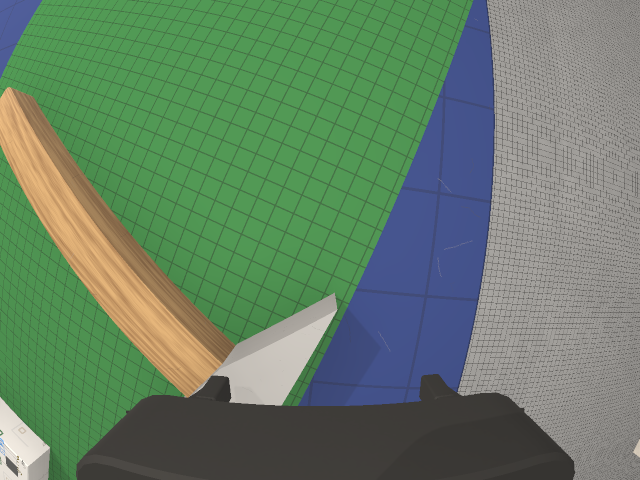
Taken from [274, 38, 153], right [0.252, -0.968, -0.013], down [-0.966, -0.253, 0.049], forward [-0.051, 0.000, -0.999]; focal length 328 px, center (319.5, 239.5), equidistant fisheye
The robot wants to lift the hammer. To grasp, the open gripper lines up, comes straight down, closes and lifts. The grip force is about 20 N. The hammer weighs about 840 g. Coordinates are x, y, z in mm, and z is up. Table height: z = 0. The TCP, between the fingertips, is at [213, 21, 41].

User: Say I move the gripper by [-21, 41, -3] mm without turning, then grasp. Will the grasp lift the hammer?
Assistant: No

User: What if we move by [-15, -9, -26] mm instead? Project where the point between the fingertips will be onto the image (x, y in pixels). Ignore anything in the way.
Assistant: [334, 395]

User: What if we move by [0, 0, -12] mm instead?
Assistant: [324, 377]

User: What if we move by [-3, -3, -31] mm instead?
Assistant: [329, 367]

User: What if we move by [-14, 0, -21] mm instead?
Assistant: [317, 394]

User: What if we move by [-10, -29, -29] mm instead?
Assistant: [378, 391]
